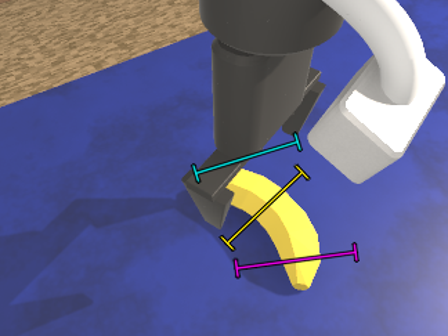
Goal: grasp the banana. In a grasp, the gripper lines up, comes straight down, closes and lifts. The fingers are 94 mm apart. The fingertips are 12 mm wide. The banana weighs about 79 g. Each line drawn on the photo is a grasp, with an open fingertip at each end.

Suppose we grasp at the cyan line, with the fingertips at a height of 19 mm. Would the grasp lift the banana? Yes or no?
No
